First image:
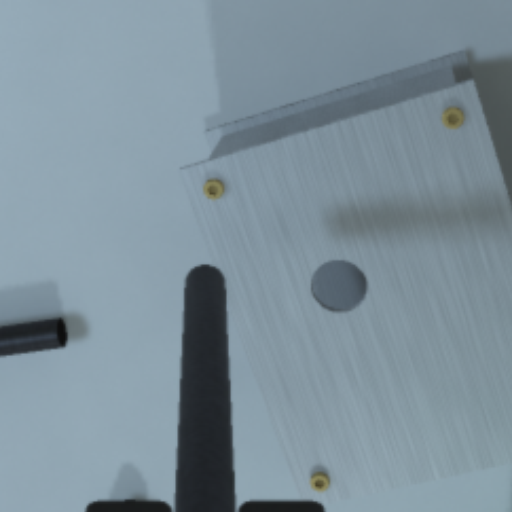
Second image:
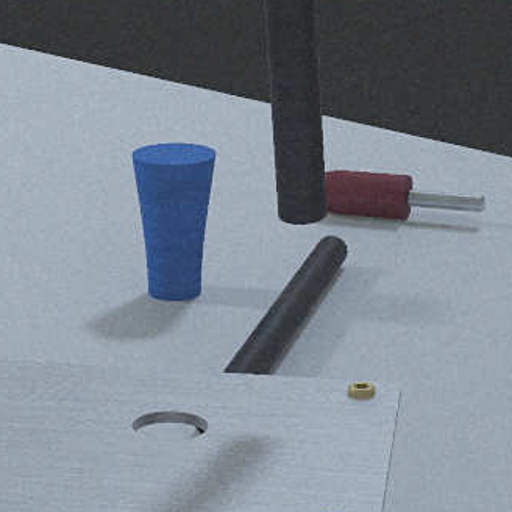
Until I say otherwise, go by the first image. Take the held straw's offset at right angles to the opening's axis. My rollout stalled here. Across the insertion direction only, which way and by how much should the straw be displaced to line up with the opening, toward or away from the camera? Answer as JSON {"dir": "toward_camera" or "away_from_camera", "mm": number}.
{"dir": "away_from_camera", "mm": 4.7}
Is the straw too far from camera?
No
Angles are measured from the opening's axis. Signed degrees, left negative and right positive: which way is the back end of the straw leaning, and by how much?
+9°
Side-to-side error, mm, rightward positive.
-23.7 mm
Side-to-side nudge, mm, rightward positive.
23.7 mm
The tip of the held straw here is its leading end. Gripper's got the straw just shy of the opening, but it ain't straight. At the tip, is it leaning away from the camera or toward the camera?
Away
